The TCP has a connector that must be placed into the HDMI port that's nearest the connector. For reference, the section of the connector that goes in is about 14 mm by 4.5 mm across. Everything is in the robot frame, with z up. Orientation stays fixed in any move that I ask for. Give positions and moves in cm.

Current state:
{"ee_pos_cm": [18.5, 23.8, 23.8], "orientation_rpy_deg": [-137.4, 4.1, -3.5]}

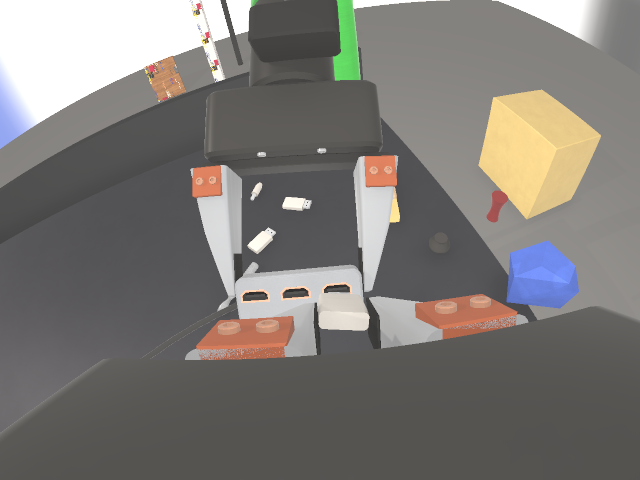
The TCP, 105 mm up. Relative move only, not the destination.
[0.0, 0.0, 10.5]
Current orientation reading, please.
[-137.4, 4.1, -3.5]
